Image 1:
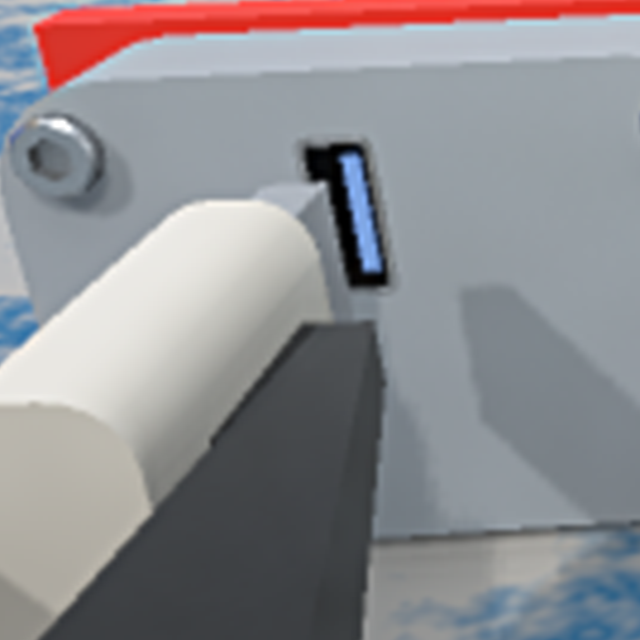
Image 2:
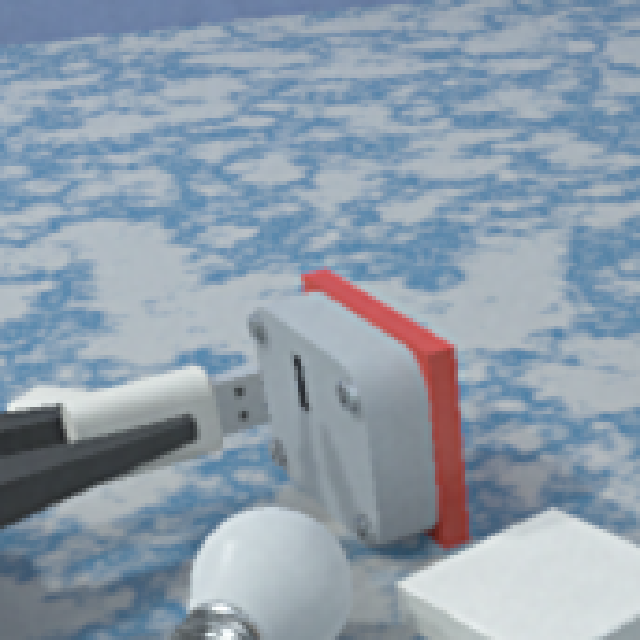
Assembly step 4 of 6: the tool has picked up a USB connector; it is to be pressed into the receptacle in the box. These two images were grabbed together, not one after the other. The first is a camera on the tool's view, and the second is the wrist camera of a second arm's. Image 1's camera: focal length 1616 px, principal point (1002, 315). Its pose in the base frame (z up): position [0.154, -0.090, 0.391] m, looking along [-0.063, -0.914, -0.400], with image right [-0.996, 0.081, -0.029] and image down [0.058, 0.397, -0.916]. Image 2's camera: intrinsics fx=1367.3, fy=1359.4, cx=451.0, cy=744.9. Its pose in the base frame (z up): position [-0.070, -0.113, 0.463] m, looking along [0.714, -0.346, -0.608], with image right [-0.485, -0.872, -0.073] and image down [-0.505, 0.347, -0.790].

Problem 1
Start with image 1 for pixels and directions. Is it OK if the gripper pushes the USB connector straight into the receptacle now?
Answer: Yes. It's lined up and straight, so slide it straight in.
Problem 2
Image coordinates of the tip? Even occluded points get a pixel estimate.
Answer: (312, 259)
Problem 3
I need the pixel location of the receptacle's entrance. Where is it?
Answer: (347, 217)
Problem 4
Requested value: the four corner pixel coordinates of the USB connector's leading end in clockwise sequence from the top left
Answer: (263, 184), (327, 181), (358, 331), (297, 334)
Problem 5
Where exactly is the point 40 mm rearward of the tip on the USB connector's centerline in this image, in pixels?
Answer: (73, 541)
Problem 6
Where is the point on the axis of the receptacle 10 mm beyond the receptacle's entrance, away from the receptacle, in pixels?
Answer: (308, 264)
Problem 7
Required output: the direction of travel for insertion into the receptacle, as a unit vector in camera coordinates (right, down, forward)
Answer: [-0.08, -0.40, 0.91]
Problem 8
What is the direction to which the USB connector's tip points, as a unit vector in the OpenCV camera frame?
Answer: [-0.08, -0.40, 0.91]
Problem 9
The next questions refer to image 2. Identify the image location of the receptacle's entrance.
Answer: (301, 382)
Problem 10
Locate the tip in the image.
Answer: (262, 393)
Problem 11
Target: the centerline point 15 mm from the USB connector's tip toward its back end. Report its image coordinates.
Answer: (196, 411)
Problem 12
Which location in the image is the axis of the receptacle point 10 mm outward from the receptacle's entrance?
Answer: (258, 394)
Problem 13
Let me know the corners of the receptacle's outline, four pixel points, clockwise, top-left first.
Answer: (292, 352), (301, 359), (309, 412), (300, 405)
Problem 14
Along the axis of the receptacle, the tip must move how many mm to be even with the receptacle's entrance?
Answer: 9 mm
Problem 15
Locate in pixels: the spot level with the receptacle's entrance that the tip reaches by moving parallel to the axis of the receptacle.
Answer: (301, 382)
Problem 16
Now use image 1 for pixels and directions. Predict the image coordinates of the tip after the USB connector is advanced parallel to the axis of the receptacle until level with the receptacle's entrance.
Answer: (347, 217)
